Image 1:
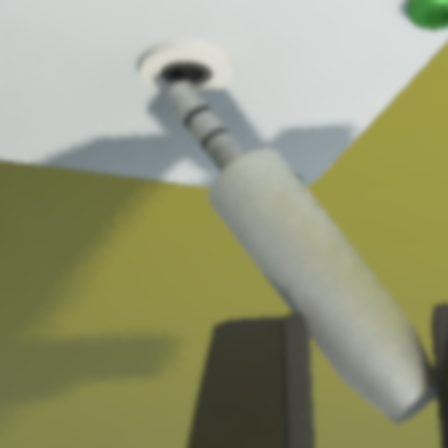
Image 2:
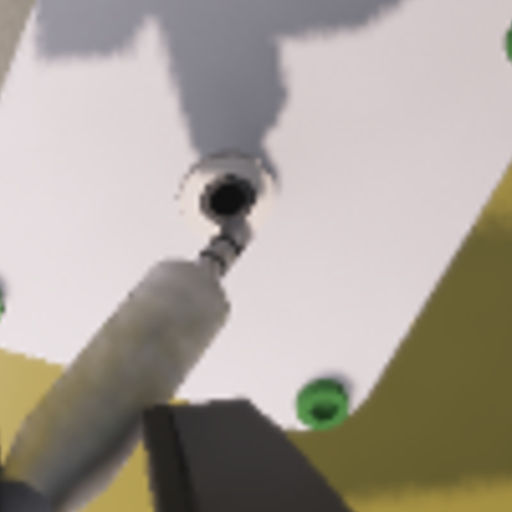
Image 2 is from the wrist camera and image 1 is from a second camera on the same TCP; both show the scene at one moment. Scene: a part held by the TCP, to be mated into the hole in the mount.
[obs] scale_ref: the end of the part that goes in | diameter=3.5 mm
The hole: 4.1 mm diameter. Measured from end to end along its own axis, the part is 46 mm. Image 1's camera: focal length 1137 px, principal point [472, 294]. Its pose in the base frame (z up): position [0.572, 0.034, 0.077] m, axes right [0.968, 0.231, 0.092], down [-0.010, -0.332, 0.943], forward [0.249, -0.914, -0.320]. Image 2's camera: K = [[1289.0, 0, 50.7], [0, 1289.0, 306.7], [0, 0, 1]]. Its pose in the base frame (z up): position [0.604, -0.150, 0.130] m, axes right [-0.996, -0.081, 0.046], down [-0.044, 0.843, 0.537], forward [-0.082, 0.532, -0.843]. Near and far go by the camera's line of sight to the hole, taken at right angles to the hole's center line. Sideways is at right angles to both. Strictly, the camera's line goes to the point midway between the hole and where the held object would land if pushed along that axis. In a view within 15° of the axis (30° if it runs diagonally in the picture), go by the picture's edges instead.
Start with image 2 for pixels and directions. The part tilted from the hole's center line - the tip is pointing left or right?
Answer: Right

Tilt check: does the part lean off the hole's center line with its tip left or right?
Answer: Right

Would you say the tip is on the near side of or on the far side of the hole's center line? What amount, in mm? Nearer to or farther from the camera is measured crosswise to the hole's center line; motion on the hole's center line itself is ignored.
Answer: Far side, 2.0 mm

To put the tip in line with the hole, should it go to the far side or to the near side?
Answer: Near side
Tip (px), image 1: [176, 89]
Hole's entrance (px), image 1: [186, 73]
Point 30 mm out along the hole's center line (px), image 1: [190, 318]
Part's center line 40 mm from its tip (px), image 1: [382, 357]
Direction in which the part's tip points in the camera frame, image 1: [-0.61, -0.75, 0.26]
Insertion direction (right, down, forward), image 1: [-0.09, -0.94, 0.32]
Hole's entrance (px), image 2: [227, 200]
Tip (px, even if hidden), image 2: [240, 228]
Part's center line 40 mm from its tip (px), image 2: [60, 460]
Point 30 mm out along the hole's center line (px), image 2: [281, 357]
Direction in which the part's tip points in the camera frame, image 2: [0.49, -0.54, 0.69]
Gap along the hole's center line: 3.1 mm
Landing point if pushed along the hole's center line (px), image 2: [235, 214]
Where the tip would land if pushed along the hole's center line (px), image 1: [176, 65]

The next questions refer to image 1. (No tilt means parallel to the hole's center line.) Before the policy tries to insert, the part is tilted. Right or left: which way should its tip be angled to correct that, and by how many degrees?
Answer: Right, 31 degrees
